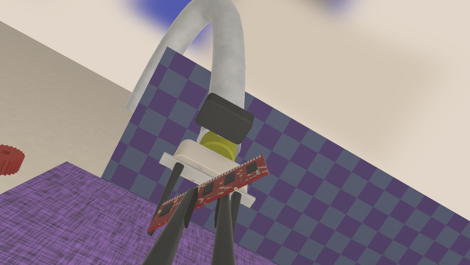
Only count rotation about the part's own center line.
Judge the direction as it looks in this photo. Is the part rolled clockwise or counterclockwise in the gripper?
Counterclockwise
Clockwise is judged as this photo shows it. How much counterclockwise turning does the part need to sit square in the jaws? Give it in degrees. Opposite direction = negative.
-27.5
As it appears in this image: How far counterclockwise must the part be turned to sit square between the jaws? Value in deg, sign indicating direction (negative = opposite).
-27.5
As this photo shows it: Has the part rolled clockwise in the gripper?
No
